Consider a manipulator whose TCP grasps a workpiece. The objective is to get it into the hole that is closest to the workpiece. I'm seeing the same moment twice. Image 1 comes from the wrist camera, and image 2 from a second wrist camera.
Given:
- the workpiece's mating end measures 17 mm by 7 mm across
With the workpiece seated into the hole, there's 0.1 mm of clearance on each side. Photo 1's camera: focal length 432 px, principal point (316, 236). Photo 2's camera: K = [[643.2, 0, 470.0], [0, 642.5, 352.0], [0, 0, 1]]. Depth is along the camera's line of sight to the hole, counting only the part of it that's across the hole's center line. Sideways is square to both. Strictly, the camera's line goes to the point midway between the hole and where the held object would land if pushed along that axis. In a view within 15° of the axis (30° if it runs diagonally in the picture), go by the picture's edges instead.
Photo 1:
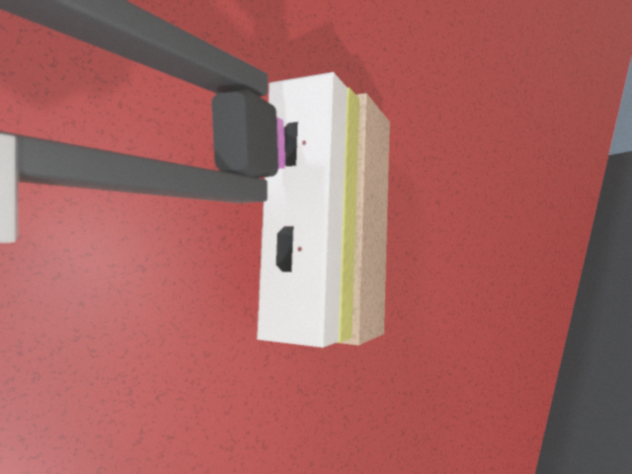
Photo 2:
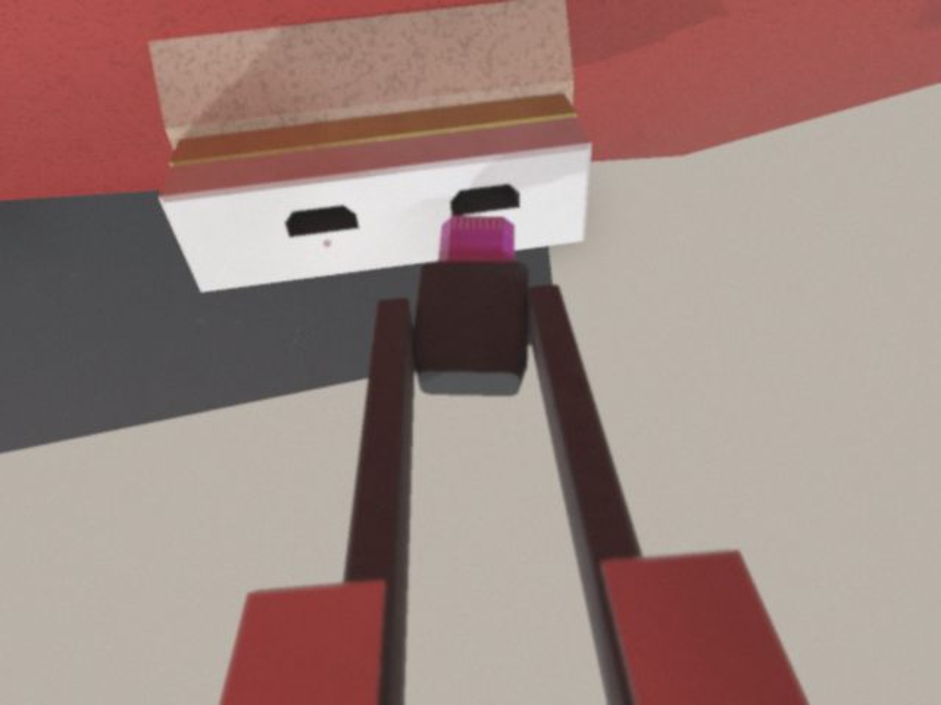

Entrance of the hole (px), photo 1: (289, 144)
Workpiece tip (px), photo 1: (275, 145)
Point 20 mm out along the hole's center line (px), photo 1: (261, 128)
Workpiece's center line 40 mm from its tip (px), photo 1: (232, 132)
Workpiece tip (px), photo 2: (478, 226)
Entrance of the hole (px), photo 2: (485, 199)
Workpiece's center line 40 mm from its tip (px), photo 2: (469, 376)
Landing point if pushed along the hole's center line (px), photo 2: (471, 202)
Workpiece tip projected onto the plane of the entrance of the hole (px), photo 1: (289, 152)

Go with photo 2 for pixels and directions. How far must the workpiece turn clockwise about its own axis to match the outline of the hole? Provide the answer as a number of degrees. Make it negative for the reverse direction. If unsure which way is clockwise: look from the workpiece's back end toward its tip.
0.0

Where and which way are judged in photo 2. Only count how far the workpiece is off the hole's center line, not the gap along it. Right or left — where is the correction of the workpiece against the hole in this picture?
Right

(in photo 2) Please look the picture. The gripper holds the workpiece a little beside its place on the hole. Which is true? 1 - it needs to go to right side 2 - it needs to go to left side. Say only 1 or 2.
1

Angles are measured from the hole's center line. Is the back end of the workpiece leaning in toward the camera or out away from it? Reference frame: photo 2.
away

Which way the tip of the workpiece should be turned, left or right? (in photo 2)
It should be turned to the left.

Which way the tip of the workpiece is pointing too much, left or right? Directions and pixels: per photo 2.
It points too much to the right.

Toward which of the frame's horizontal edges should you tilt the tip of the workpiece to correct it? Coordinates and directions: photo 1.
Toward the bottom edge

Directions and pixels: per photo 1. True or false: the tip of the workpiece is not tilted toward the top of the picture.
False
